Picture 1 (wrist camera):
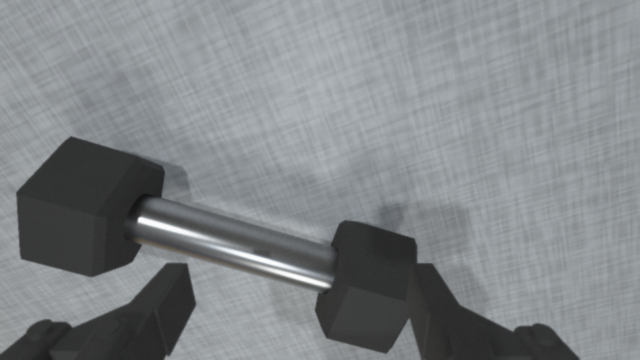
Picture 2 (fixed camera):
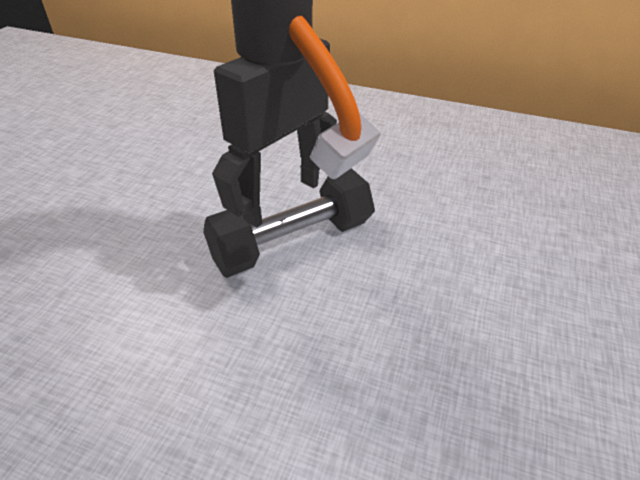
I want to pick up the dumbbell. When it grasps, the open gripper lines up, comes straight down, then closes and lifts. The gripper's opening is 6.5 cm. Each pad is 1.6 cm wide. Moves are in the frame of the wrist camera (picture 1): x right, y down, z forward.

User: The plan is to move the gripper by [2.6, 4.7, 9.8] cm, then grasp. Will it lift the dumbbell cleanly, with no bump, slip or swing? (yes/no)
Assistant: no

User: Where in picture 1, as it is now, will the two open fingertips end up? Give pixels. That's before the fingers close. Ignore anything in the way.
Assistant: [299, 310] and [407, 310]
